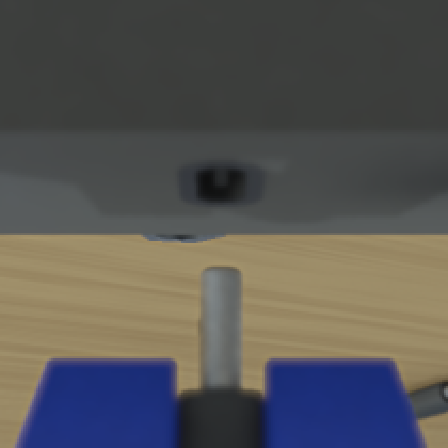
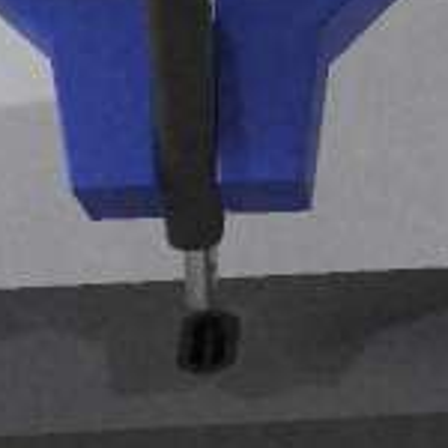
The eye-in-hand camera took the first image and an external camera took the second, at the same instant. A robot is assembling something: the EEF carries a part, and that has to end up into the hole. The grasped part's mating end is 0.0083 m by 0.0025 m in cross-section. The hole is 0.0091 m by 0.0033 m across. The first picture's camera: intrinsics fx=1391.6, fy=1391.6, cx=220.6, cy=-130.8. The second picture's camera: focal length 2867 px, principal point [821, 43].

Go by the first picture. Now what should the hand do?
It's lined up and straight, so guide it straight in.
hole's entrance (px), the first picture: [221, 185]
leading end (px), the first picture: [221, 279]
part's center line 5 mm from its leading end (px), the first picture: [221, 363]
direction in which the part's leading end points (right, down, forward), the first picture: [0.00, -0.89, 0.46]
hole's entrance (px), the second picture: [208, 341]
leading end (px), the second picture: [203, 288]
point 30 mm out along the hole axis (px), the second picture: [183, 56]
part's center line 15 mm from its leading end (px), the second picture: [190, 146]
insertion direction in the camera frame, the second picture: [-0.02, 0.89, 0.45]
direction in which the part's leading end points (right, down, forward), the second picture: [-0.02, 0.89, 0.45]
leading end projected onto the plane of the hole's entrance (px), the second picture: [208, 342]
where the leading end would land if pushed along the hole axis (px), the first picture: [221, 185]
